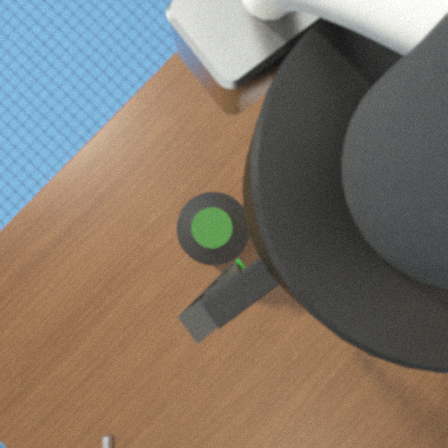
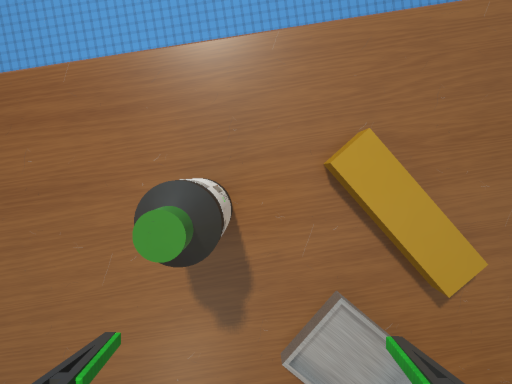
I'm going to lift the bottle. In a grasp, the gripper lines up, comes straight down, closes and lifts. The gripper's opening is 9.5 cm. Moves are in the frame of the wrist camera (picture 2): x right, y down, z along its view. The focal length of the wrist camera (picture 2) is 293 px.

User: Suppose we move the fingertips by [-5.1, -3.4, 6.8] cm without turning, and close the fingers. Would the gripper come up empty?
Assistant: No.
